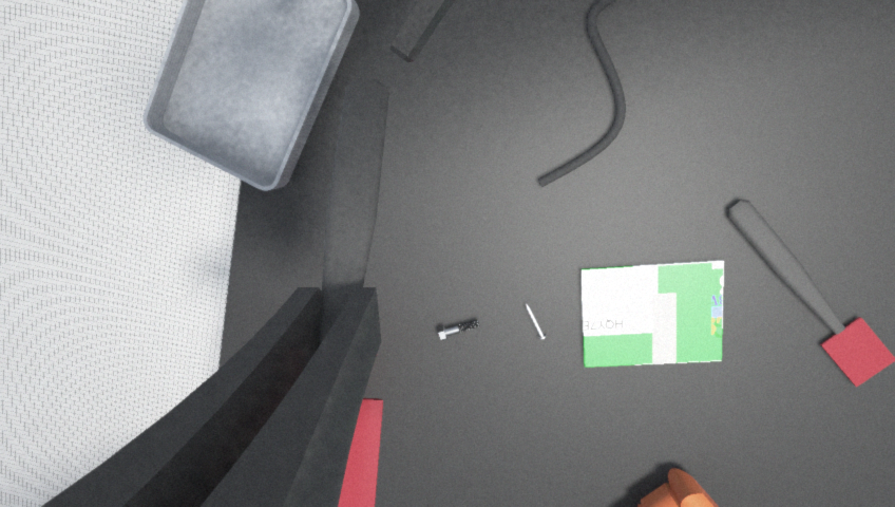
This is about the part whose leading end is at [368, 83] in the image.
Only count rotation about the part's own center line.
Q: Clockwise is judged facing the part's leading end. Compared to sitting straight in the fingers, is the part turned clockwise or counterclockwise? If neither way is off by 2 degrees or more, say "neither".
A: counterclockwise
